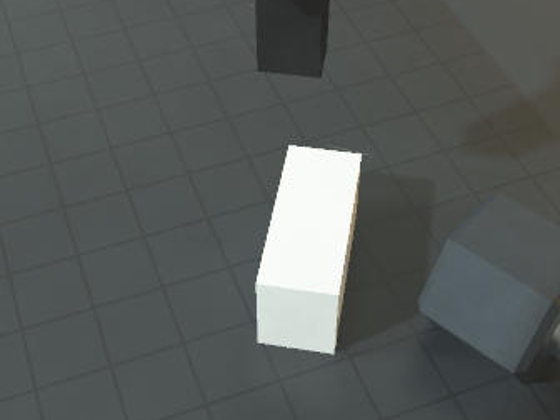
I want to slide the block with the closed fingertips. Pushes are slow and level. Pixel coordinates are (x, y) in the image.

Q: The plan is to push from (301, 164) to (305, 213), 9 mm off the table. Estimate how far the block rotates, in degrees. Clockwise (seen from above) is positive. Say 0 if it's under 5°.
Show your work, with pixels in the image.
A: In the image, it goes mostly down.
The center of mass is at (310, 246). Projected to the push's height, it's at (310, 261).
The push's line passes through the center of mass.
Pushing down, through the center of mass, slides it with almost no turn.
Answer: 0
